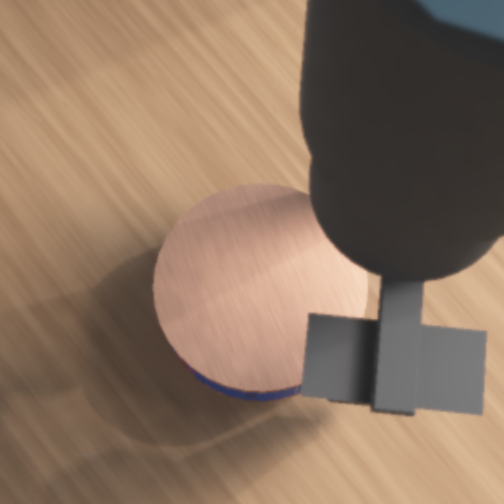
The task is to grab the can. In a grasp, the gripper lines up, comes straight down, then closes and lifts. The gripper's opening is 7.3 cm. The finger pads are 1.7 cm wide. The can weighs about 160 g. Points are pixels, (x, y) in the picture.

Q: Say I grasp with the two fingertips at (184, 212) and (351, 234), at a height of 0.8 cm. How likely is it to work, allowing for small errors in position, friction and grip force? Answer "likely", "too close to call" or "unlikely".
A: too close to call
